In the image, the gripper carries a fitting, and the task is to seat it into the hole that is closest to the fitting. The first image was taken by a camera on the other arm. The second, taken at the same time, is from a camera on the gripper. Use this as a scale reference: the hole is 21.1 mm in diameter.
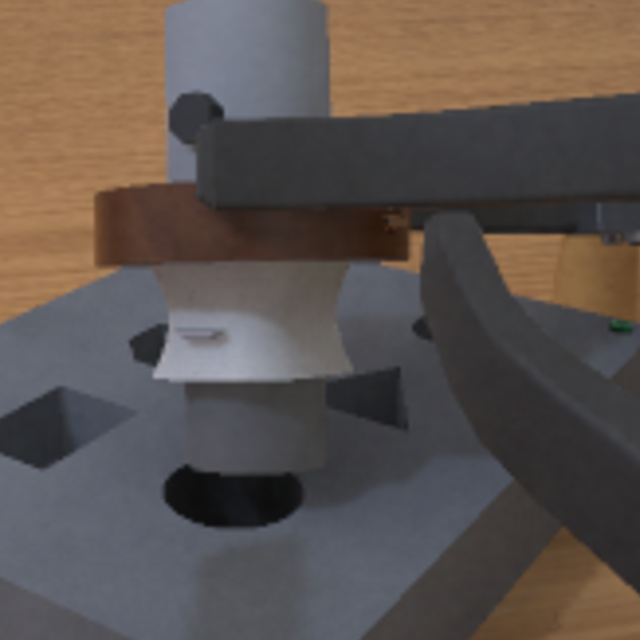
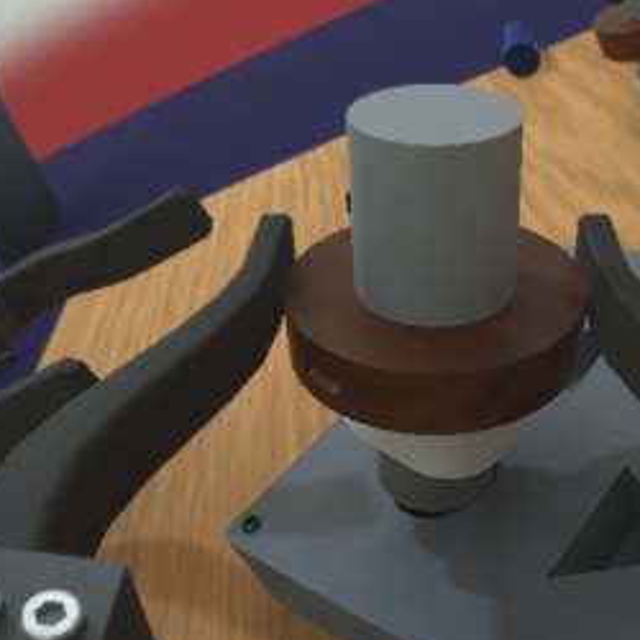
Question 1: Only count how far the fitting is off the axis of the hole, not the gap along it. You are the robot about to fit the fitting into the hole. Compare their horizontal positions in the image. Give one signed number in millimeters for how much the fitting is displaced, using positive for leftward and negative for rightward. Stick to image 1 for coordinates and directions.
-3.5 mm
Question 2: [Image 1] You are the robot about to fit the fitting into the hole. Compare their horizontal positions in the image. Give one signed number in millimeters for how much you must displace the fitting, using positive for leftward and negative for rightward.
+3.5 mm
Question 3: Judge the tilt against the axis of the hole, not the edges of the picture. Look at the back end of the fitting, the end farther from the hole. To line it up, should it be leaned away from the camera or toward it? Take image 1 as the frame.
Toward it
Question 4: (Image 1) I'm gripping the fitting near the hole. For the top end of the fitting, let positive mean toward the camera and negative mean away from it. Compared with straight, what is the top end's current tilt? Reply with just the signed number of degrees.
-22
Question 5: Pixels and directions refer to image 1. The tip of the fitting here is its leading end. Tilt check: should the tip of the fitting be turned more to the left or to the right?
left
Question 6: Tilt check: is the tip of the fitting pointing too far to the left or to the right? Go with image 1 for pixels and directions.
right
